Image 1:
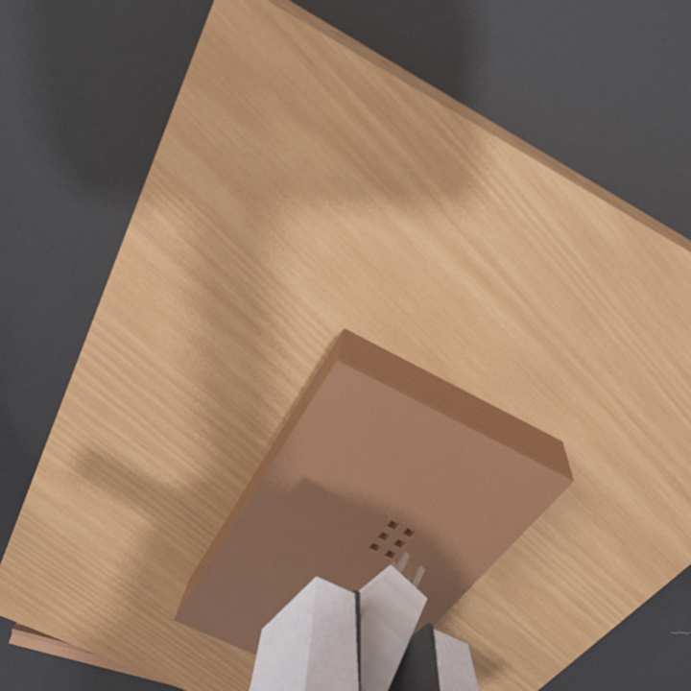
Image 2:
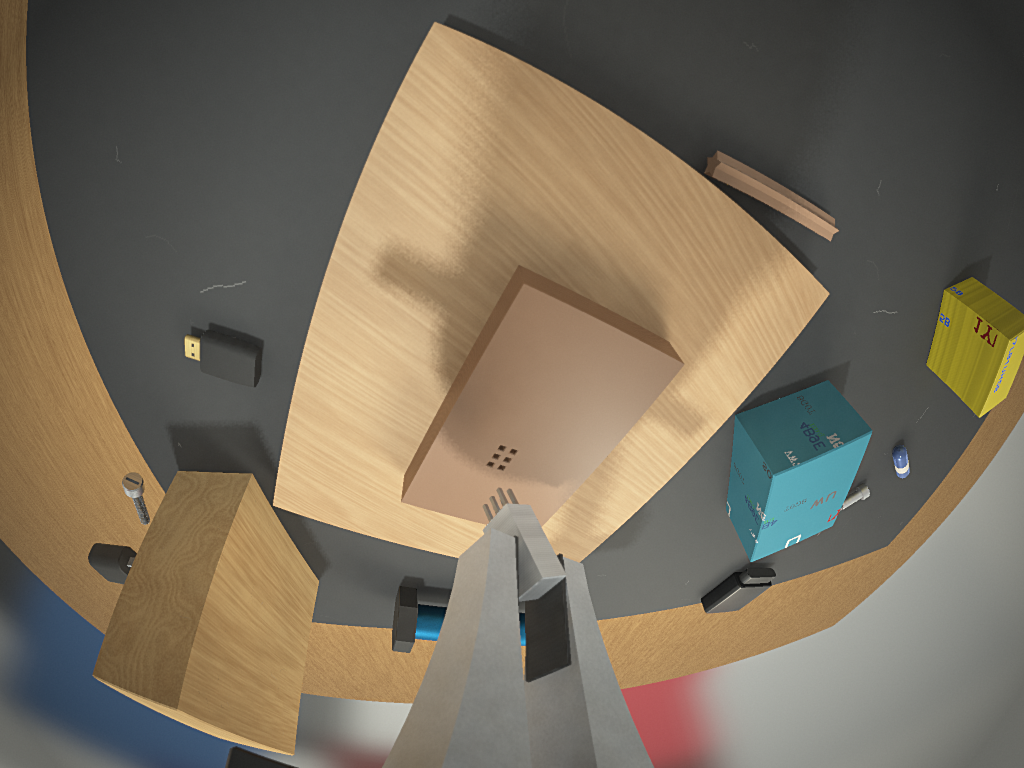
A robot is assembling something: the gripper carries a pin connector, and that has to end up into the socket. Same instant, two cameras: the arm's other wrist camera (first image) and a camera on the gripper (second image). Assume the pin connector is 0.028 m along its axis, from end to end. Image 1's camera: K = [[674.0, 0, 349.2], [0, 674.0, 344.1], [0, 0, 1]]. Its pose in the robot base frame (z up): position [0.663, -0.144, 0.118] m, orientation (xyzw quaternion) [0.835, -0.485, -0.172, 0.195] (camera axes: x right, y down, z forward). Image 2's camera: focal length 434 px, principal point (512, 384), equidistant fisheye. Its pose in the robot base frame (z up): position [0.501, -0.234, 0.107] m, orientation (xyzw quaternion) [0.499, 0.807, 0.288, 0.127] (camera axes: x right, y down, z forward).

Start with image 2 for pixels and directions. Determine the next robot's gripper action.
Swing the pin connector's tail end 17° left and 7° toward the camera, pivoting on its tip. Twist it 7° counterclockwise, as seen from its tail end. Move the pin connector 2.2 mm right and 3.8 mm toward the camera. Then guide it straight in.
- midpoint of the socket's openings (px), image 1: (391, 540)
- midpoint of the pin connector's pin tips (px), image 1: (401, 571)
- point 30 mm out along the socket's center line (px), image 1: (383, 685)
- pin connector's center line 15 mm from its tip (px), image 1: (370, 633)
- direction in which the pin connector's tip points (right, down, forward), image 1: [0.39, -0.36, 0.84]
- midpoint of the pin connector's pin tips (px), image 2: (496, 497)
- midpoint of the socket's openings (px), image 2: (501, 458)
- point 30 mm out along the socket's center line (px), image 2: (510, 550)
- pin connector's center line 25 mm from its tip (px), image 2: (535, 578)
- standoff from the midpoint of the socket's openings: 10.7 mm
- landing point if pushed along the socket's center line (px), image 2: (494, 468)
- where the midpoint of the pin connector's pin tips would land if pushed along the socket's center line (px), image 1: (403, 527)
